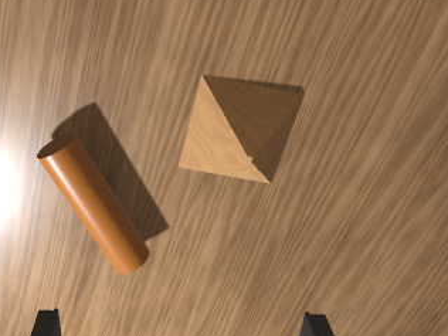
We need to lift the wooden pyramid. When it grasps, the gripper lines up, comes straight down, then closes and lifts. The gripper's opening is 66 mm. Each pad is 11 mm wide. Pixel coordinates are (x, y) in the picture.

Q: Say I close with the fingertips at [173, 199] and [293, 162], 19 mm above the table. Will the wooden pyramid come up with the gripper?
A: No.
